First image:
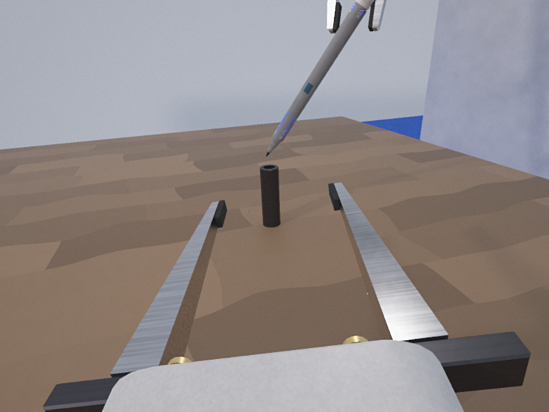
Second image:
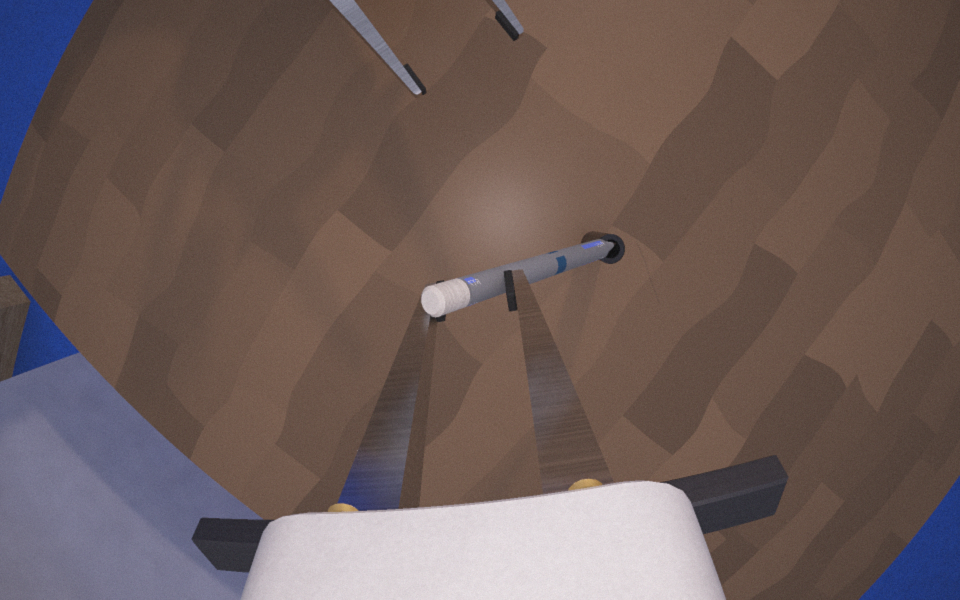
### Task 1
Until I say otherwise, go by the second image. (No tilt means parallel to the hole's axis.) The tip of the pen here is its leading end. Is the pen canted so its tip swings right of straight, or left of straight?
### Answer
Right
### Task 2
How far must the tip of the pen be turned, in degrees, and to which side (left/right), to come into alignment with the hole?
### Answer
35 degrees, left
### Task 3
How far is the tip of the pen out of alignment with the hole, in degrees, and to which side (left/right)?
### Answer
35 degrees, right
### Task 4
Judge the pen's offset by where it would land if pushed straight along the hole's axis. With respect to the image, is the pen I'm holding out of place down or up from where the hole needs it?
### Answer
up
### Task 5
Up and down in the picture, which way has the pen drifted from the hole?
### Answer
Up
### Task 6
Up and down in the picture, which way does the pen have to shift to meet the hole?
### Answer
Down
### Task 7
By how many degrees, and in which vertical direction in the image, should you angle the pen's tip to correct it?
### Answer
5° down
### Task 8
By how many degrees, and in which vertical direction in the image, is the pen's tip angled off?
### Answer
5° up
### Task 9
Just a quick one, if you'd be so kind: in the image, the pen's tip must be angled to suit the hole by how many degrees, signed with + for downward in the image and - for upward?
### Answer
+5°
